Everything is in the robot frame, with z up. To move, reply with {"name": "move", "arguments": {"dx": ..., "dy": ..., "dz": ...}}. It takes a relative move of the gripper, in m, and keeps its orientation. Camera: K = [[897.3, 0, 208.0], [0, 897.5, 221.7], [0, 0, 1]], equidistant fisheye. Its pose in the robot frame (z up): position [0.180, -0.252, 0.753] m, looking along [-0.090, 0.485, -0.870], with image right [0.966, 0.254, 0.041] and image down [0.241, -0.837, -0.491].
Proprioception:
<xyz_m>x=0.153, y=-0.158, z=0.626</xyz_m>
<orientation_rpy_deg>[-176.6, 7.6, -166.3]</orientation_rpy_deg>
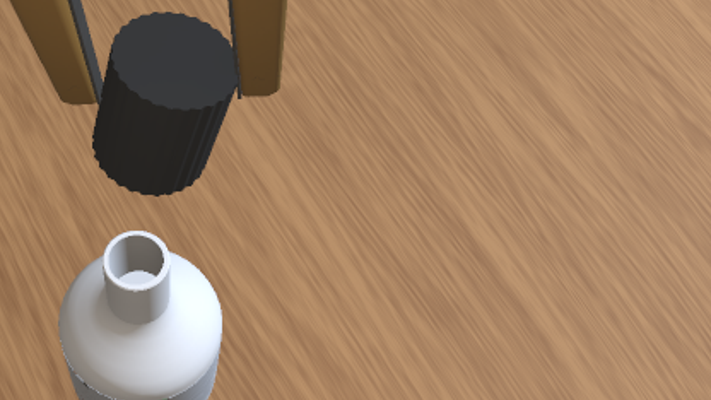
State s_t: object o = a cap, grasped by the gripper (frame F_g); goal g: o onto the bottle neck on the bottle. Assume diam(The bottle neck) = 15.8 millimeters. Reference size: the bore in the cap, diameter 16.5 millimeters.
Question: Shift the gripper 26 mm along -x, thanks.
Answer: {"name": "move", "arguments": {"dx": -0.026, "dy": 0.000, "dz": 0.000}}

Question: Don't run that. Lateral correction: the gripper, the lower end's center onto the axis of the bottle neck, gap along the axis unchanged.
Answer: {"name": "move", "arguments": {"dx": -0.003, "dy": -0.003, "dz": 0.000}}
